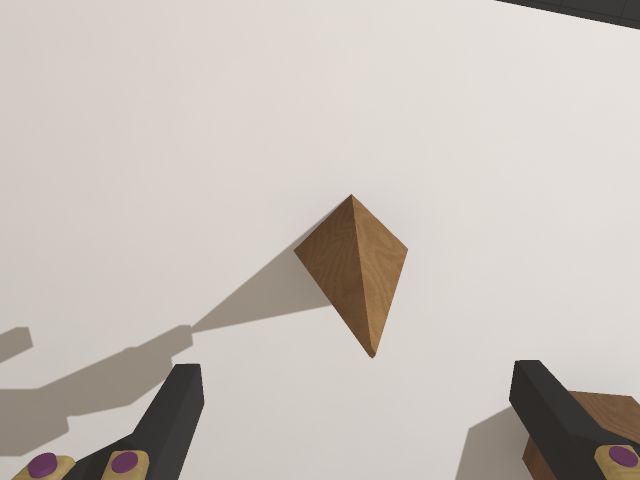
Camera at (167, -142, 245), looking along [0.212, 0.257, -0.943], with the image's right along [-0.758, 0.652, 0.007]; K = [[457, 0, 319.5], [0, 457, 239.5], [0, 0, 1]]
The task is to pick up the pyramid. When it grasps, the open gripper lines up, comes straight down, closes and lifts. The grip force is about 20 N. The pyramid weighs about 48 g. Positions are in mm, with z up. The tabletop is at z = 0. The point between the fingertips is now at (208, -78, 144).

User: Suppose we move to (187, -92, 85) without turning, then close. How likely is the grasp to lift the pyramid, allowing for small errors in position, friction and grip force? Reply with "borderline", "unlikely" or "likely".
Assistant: unlikely

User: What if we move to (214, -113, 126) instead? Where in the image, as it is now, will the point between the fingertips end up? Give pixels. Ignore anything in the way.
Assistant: (255, 277)

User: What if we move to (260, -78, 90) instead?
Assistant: (243, 369)

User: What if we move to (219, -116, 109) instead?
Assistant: (246, 256)

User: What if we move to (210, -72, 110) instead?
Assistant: (355, 332)
